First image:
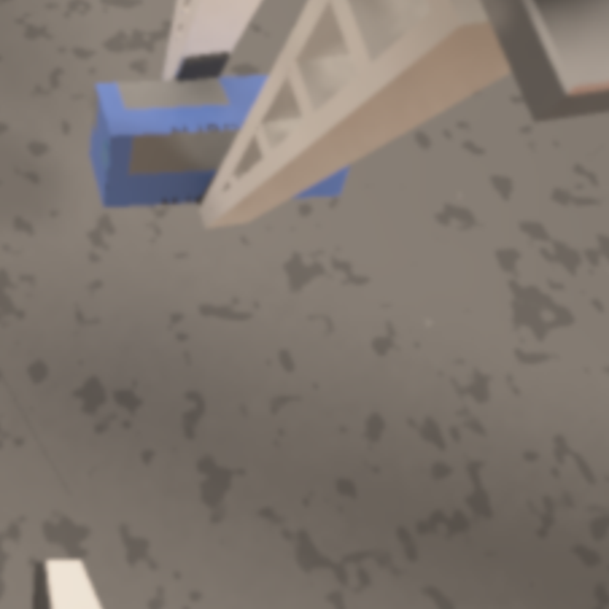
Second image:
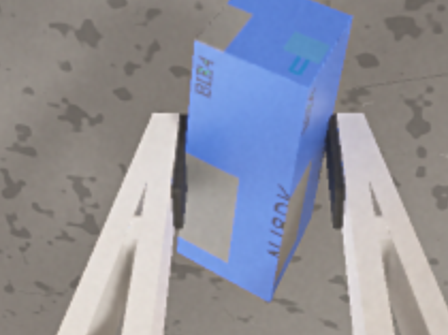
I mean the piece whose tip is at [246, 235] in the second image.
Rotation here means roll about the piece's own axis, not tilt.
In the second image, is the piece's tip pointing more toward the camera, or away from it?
away

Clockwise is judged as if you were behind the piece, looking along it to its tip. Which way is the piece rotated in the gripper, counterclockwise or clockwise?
clockwise

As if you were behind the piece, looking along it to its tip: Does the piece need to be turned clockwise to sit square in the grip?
no

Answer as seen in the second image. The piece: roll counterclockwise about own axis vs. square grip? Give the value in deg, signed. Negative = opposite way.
-26

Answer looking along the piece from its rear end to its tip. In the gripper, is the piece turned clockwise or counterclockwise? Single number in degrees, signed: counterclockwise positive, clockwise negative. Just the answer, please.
-26
